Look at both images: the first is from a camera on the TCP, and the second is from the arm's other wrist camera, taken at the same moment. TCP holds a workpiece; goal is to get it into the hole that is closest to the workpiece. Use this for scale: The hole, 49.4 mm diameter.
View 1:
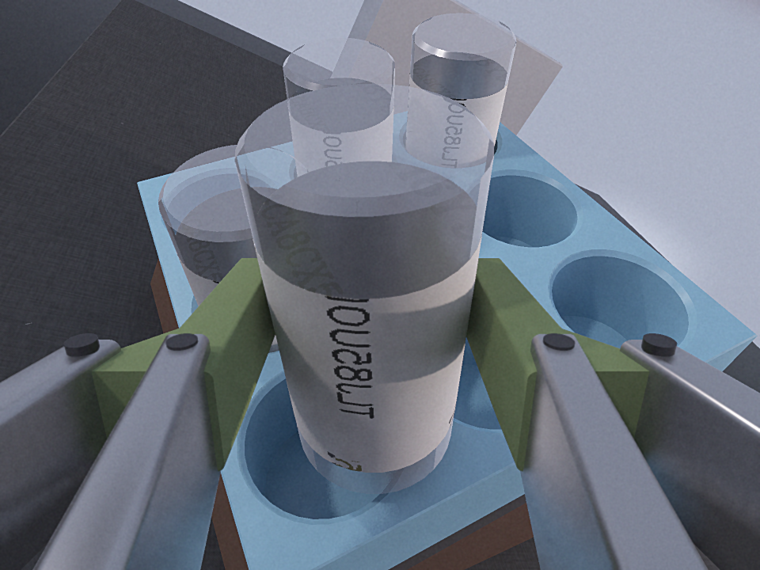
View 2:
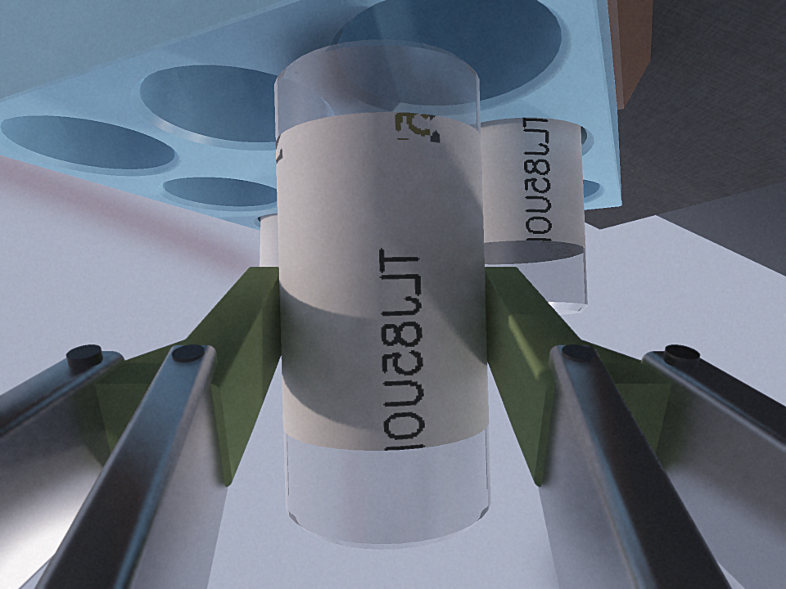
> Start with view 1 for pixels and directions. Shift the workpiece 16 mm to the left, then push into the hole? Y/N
No. Swing the workpiece's tail end 6 degrees toward the viewer, pivoting on its leading end. Then make that move, and push it straight in.
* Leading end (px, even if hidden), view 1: [375, 422]
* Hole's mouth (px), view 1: [324, 432]
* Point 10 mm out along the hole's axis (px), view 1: [321, 417]
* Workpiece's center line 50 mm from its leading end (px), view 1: [370, 309]
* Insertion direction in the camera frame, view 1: [0.00, 0.66, 0.75]
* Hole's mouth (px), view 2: [446, 65]
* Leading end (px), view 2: [376, 83]
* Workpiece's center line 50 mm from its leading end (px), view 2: [382, 302]
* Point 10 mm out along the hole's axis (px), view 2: [447, 107]
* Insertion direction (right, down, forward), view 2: [0.00, -0.99, 0.10]
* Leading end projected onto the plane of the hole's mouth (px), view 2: [376, 68]
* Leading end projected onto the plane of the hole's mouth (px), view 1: [375, 427]
